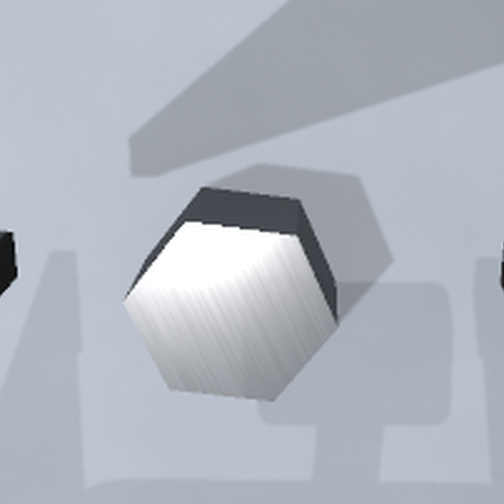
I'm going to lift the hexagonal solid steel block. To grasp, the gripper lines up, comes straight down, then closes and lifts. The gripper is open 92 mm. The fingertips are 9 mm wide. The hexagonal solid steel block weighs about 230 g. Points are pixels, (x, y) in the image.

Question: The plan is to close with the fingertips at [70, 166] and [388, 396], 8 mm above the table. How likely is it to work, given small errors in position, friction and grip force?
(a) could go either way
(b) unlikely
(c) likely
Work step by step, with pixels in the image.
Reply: Way in: clear.
The fingers overlap it by 14 mm from their tips.
Width at the pads: 39 mm
Once gripped, the pads press on it head-on.
Weight: about 230 g
Center of mass: [236, 291], 1 mm horizontally from the middle of where it's gripped
The pads can hold that.
Answer: c
